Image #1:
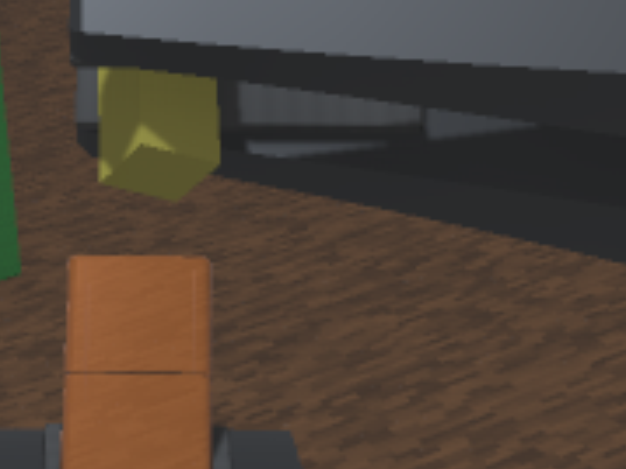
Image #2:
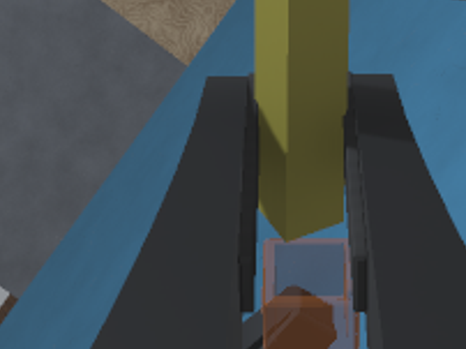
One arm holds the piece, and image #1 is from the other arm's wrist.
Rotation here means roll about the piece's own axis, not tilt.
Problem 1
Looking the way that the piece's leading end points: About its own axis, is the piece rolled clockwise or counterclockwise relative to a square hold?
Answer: Counterclockwise
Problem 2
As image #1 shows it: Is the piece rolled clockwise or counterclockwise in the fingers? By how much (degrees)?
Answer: Clockwise, 29 degrees
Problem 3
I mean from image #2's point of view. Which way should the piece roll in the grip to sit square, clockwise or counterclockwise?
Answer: Clockwise
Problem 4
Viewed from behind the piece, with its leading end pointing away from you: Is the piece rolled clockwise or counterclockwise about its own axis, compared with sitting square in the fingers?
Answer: Counterclockwise
